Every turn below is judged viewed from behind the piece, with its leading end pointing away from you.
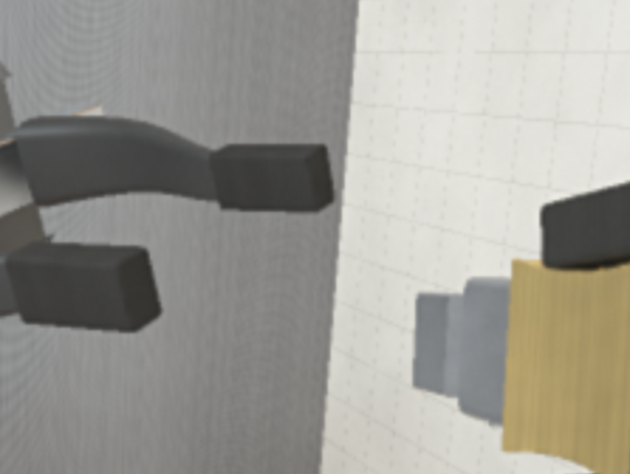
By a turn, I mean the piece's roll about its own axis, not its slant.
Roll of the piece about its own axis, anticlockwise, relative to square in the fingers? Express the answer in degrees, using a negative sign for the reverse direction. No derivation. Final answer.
-2
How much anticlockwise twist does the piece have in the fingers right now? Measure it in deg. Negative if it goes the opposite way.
-2
